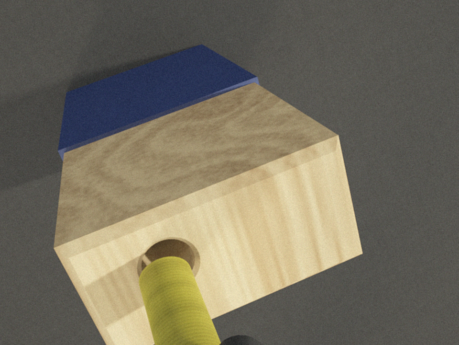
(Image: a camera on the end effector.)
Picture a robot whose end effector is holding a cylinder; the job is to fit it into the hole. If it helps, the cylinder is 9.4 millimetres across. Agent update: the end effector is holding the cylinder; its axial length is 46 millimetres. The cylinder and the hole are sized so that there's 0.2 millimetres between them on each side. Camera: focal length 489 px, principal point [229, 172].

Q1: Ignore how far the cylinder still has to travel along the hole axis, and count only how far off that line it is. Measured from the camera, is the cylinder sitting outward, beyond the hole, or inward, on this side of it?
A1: Outward
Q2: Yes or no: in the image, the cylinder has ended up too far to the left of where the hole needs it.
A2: Yes
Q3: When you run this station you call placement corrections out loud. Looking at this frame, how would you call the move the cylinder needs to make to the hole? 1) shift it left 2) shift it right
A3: 2
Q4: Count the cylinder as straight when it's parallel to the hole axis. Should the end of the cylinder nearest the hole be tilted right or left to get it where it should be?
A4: right
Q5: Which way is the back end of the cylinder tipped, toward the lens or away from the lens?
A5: Away from the lens
